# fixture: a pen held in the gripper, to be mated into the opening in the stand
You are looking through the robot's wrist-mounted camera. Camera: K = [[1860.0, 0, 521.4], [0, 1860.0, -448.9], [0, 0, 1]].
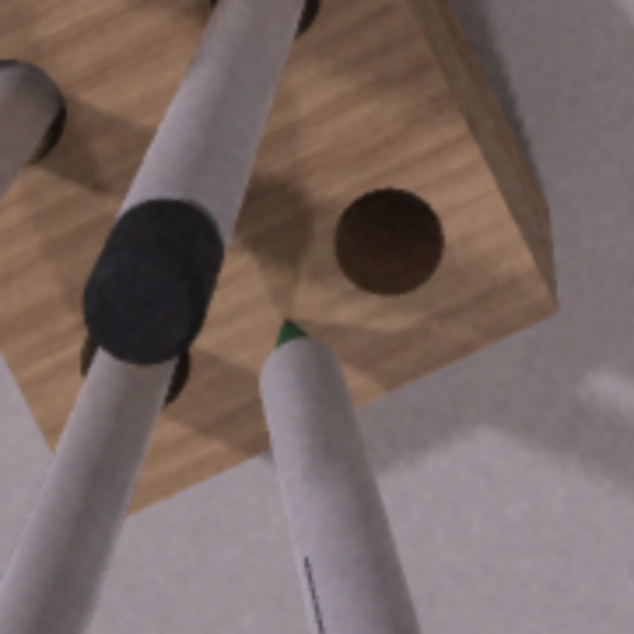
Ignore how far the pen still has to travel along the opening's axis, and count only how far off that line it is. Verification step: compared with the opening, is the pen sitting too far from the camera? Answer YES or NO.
YES

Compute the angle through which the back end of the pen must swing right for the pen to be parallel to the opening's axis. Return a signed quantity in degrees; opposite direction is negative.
-13

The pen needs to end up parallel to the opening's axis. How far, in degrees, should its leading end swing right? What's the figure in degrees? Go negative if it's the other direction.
13
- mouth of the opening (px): [388, 242]
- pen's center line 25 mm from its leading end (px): [316, 436]
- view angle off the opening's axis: 24°
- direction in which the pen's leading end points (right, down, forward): [-0.25, -0.08, 0.97]
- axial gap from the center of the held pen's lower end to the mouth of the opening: 0.3 mm
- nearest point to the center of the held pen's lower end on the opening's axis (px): [388, 243]
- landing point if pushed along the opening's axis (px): [287, 321]
